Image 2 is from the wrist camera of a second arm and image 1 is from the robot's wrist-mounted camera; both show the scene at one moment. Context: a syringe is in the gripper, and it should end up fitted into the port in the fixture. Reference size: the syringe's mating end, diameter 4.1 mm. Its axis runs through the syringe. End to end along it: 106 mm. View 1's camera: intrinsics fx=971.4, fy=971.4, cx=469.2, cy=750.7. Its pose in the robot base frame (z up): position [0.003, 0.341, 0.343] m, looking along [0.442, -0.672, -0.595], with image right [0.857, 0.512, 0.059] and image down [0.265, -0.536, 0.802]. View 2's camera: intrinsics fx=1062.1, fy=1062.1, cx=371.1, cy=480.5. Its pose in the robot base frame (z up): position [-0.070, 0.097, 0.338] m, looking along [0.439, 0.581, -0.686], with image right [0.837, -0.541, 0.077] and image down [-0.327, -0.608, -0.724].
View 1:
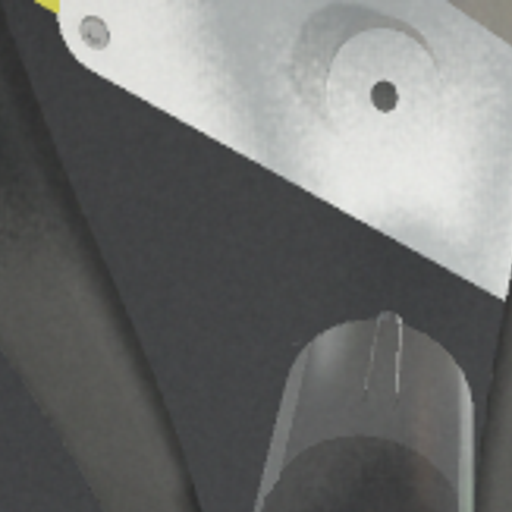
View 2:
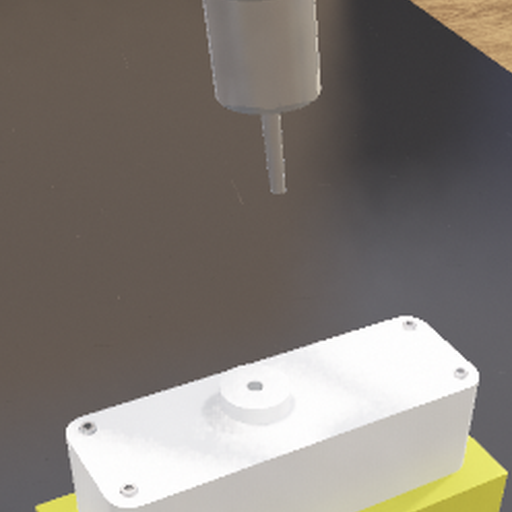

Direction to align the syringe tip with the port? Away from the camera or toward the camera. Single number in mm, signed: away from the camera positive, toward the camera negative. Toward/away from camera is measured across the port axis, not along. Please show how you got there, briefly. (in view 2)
View 2: tip at (278, 190), port at (255, 386)
View 1: tip at (389, 323), port at (384, 96)
Let g be the gap along the axis, d the offset away from view 2's camera, and s the offset to the right in view 2
s ≈ 4.9 mm
In view 2 it looks 42.5 mm out along the axis: 0.78 g + 0.62 d - 0.01 s = 42.5
In view 1 it looks 0.2 mm across the axis (right is positive): 0.84 d + 0.54 s = 0.2
Solving: g = 56.9 mm, d = -2.9 mm
So: 2.9
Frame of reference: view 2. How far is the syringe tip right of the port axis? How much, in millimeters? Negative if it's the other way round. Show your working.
Tip at (278, 190), port at (255, 386)
Gap along the axis ≈ 56.8 mm
Pushed straight in, it lands at (274, 393)
Its miss has a component of 19.3 px right
Scale that way ≈ 3.93 px/mm
Offset = 19.3 / 3.93 = 4.9 mm
So: 4.9
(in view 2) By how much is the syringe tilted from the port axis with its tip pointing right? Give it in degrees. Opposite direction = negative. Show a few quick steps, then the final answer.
Tip at (278, 190)
30 mm back along its center line: (264, 53)
If it were straight, that would be at (280, 53)
The difference has a component of 16.1 px left
At about 5.06 px/mm, that's 16.1 / 5.06 = 3.2 mm
Its rear end leans asin(3.2 / 30) = 6° that way, so its tip points right
So: 6
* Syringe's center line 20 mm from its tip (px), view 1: (380, 402)
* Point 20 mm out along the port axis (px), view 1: (385, 151)
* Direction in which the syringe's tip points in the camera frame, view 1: [0.00, -0.75, 0.66]
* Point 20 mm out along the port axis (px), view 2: (255, 321)
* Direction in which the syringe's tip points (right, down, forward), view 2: [0.03, 0.72, 0.70]
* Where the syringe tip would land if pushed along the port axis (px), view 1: (386, 136)
